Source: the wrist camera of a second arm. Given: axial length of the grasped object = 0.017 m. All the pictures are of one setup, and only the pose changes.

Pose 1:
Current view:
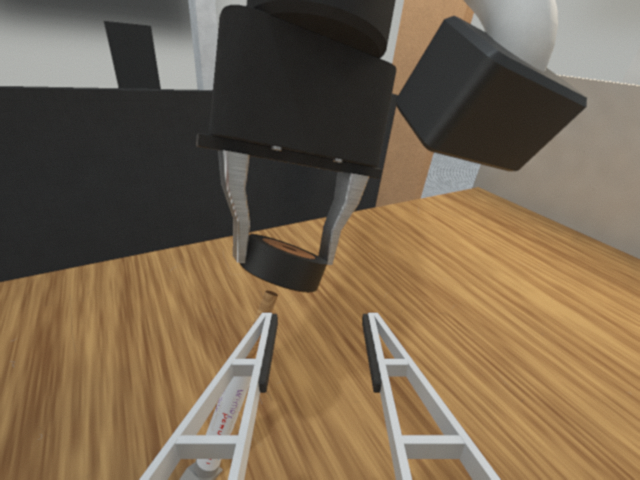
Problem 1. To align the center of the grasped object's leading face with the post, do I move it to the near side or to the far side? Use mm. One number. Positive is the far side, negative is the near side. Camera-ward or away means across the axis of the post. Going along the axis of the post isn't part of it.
-5.9
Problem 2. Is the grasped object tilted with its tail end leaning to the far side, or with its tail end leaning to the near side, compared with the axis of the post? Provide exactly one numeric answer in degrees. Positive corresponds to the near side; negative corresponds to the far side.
0
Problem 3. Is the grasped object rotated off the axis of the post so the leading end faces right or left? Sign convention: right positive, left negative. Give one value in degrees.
0
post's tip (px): (271, 293)

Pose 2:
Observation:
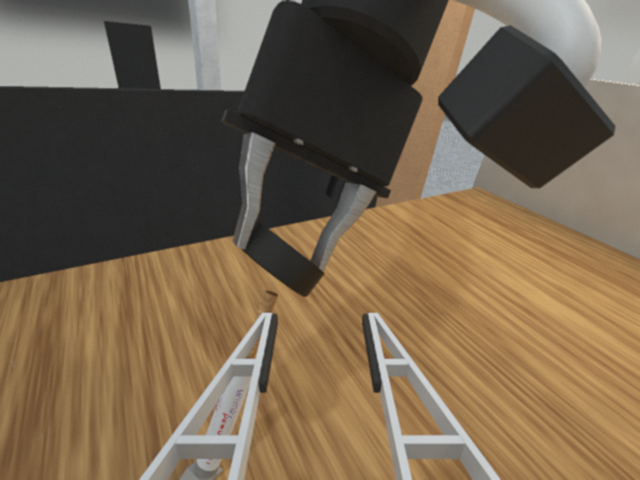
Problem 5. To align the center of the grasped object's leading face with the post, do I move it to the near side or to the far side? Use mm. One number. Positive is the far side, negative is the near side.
-1.5
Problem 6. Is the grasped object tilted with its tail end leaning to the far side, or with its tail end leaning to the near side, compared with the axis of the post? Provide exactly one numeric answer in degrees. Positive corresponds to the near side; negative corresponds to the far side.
-8
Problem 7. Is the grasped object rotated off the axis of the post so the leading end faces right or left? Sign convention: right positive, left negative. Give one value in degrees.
-18
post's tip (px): (271, 293)

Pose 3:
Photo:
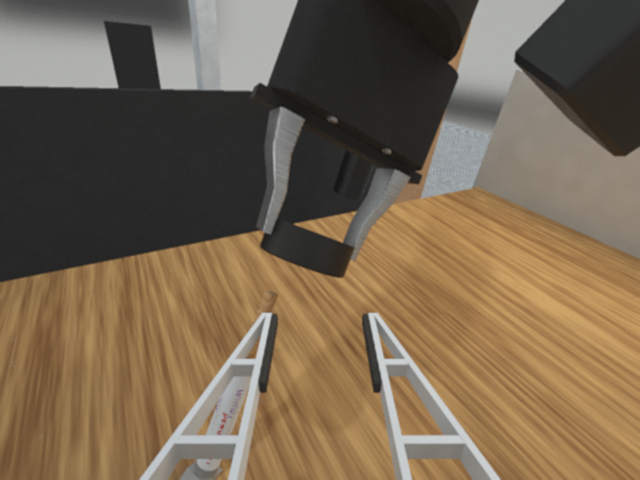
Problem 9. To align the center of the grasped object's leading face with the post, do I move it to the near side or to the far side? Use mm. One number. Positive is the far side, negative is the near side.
8.3
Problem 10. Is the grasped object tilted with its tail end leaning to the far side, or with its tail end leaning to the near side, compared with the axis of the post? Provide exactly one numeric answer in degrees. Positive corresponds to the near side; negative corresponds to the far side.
-3
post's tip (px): (271, 293)

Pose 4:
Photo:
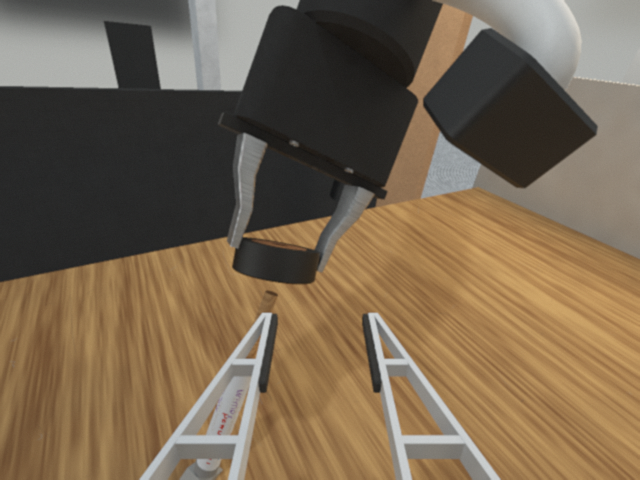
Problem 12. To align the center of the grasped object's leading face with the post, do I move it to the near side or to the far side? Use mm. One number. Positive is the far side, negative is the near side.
-3.9
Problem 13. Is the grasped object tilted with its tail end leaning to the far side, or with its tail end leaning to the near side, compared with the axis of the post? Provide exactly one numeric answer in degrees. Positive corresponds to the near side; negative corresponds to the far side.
-3
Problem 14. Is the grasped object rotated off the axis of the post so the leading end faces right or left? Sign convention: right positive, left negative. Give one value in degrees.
10
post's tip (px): (271, 293)

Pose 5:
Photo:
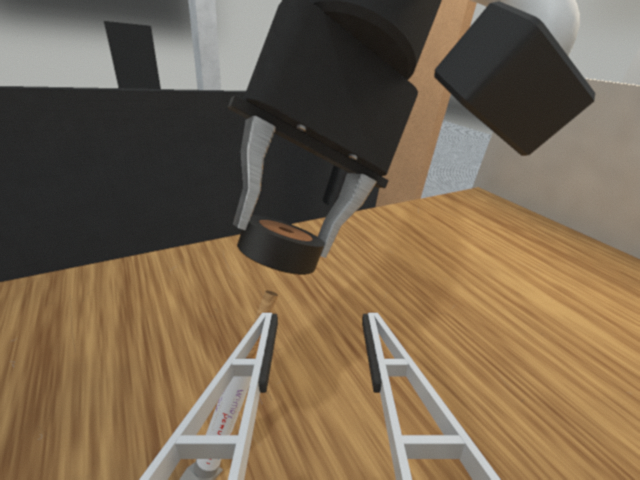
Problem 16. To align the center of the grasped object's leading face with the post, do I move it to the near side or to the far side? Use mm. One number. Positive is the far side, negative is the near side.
-8.7
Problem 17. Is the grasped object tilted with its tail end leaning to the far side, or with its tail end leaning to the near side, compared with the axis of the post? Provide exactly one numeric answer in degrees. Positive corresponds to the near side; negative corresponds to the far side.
7
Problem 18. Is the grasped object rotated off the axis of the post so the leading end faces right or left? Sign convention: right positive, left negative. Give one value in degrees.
1
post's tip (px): (271, 293)
